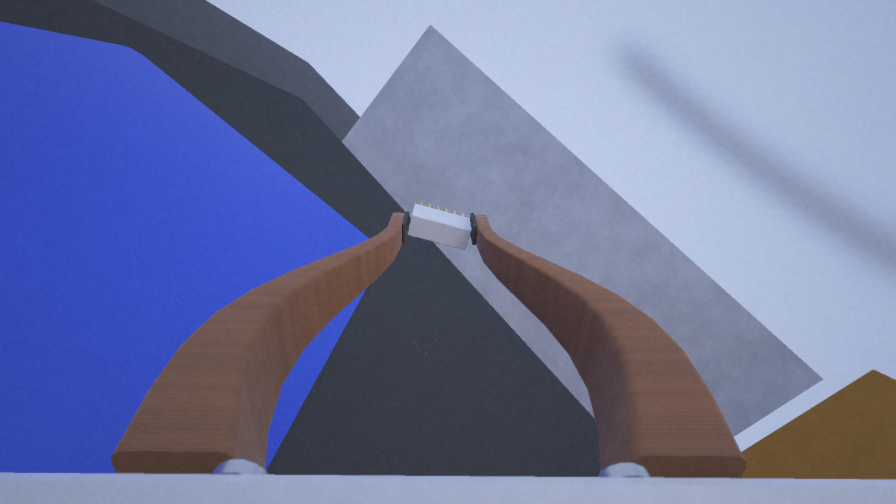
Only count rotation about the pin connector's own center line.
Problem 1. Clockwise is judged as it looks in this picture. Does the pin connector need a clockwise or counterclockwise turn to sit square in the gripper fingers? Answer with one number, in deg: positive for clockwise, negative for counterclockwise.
-14
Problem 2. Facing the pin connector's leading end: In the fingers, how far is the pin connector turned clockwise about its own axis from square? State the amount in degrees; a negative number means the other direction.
-14
